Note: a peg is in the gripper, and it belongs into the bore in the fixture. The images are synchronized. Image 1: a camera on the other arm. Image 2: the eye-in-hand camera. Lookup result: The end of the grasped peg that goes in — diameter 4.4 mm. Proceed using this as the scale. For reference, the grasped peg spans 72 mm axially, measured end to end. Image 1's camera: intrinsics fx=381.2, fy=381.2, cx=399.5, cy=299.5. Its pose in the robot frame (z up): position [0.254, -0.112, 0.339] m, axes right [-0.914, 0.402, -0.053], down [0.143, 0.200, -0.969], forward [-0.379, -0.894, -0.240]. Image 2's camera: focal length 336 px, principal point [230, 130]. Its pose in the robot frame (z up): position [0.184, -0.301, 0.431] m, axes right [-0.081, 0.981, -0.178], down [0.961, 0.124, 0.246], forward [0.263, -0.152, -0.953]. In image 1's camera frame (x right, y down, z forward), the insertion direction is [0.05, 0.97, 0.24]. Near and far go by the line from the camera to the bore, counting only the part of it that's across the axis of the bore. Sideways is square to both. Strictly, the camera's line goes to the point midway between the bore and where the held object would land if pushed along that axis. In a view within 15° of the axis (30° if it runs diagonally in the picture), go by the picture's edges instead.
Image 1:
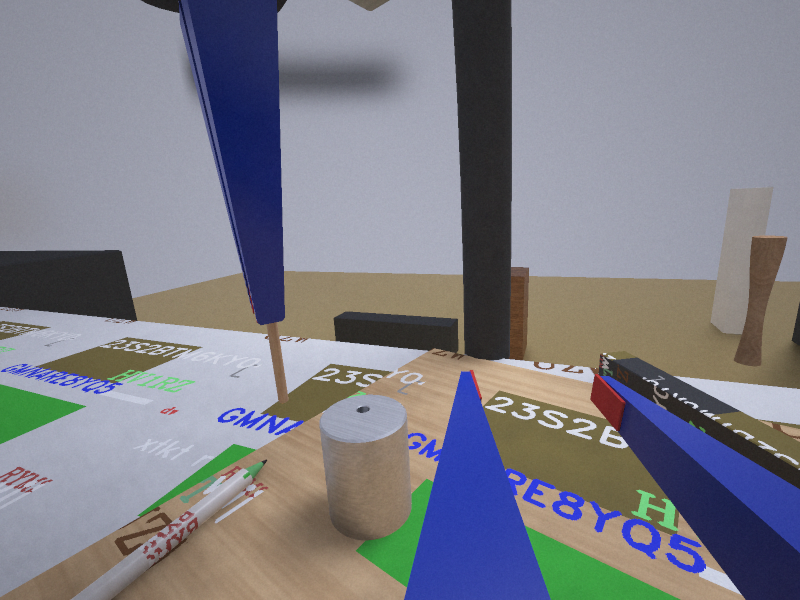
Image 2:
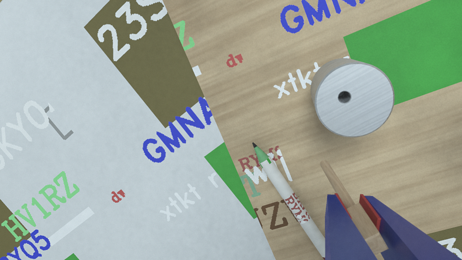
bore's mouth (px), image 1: [363, 408]
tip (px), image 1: [283, 400]
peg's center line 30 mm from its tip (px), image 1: [274, 341]
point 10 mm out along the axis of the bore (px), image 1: [361, 389]
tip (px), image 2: [324, 163]
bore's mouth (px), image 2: [344, 97]
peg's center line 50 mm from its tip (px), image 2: [353, 212]
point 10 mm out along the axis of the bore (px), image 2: [347, 100]
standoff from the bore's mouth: 10.6 mm
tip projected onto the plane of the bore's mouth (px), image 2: [322, 157]
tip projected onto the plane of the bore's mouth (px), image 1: [286, 421]
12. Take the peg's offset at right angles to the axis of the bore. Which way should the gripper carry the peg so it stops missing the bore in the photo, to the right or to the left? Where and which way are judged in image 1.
It should carry it to the right.
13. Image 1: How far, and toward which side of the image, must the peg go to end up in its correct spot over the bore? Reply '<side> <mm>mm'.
right 35.2mm
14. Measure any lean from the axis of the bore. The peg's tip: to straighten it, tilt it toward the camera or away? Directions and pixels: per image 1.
Toward, by 8°.
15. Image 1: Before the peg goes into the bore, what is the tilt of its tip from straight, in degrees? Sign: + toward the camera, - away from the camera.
-8°
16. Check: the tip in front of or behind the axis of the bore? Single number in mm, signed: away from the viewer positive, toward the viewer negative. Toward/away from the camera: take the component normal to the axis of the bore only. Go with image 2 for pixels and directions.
26.0
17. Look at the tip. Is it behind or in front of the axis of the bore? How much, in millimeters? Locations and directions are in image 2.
behind, 26.0 mm
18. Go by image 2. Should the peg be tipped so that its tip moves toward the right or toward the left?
Its tip should move toward the right.
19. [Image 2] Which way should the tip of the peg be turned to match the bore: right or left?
Right
